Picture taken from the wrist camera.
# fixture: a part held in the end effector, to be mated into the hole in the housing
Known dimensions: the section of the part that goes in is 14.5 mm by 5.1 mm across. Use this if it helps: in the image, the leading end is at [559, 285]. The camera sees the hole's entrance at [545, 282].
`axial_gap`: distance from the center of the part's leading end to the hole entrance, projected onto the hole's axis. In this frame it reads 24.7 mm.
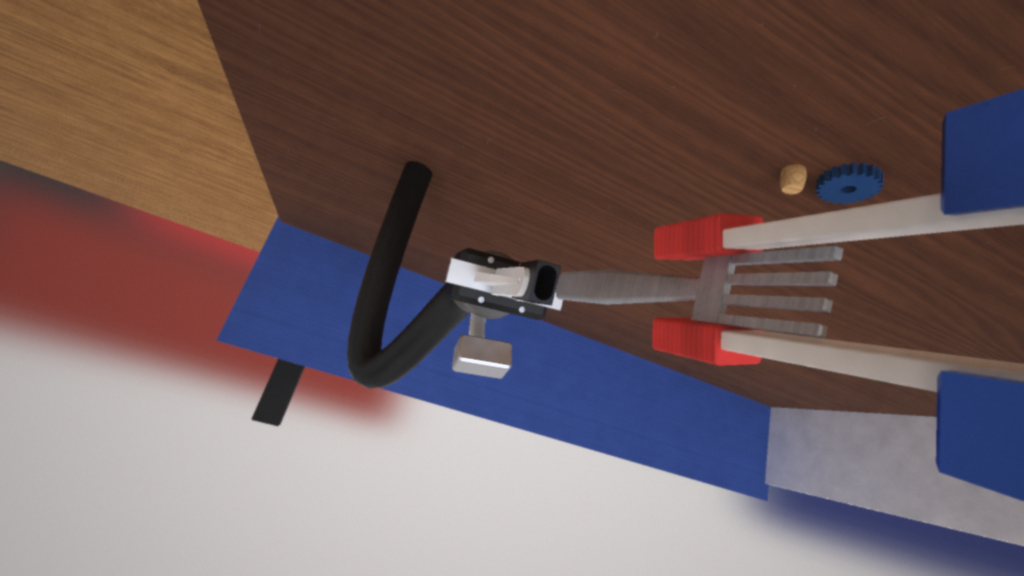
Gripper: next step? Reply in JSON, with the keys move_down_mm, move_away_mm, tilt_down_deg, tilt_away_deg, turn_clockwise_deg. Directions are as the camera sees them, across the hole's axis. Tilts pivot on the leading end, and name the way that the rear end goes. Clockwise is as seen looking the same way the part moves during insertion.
{"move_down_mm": -1.6, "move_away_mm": 0.9, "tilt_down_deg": 0, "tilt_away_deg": 0, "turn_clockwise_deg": 0}
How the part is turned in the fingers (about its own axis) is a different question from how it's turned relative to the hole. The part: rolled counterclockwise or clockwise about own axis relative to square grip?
clockwise
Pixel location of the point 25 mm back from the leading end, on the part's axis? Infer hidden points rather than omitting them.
[579, 286]
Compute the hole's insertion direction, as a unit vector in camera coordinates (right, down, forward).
[-0.26, -0.01, 0.96]
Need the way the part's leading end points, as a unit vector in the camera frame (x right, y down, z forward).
[-0.26, -0.01, 0.97]
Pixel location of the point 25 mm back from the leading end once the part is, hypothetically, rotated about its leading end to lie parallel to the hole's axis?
[579, 286]
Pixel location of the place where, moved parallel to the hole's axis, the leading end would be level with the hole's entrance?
[544, 285]
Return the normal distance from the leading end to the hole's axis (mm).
2
